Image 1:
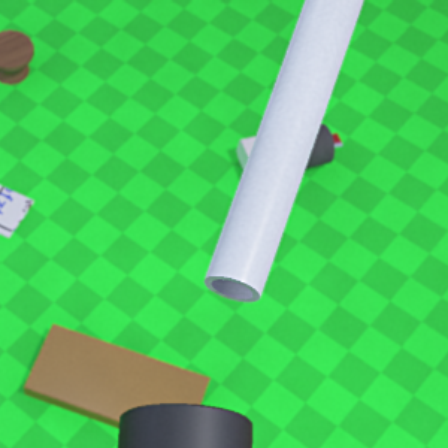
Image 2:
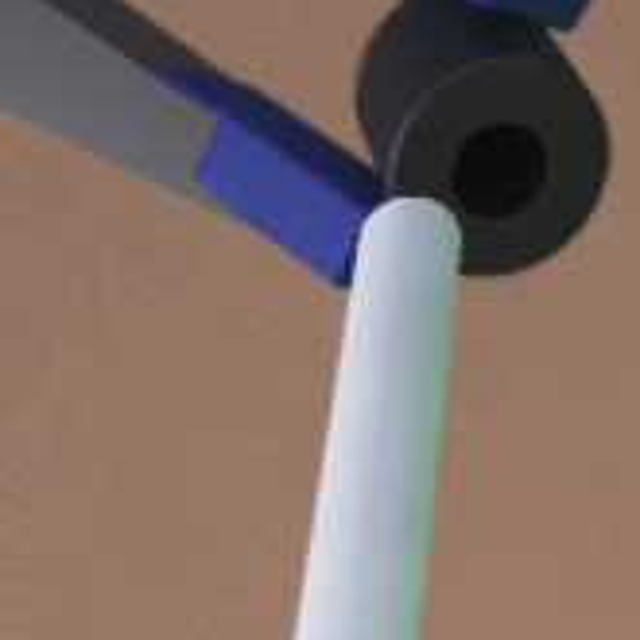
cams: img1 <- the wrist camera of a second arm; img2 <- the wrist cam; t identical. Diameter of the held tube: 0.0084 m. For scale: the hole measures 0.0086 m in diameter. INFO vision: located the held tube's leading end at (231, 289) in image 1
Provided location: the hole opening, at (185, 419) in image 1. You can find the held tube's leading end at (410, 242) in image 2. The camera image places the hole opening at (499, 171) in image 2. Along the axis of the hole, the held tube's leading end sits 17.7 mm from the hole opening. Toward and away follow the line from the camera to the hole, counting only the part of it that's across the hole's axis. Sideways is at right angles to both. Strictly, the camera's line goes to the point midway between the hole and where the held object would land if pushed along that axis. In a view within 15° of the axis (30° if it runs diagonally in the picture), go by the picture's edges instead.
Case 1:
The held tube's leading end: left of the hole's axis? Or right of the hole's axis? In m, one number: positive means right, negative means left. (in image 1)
0.0059
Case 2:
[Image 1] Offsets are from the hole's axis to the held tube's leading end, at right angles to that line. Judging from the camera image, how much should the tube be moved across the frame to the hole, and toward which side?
5.9 mm toward the left
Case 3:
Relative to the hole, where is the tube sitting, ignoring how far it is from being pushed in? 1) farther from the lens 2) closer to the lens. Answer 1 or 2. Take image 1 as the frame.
2
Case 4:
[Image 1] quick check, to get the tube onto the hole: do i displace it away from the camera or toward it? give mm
away from the camera, 8.4 mm
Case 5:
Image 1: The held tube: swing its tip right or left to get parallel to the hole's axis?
Right
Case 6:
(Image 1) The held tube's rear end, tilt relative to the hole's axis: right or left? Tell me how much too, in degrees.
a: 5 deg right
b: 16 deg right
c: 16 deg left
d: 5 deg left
b
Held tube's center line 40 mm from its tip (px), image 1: (315, 53)
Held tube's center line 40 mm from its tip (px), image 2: (370, 538)
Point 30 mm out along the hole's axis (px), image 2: (560, 287)
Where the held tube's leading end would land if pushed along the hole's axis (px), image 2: (384, 177)
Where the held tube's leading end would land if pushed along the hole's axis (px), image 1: (227, 407)
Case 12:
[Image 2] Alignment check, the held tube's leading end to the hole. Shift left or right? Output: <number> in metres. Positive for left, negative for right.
-0.0091
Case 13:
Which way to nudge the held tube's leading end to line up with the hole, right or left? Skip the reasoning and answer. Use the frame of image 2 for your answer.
Right
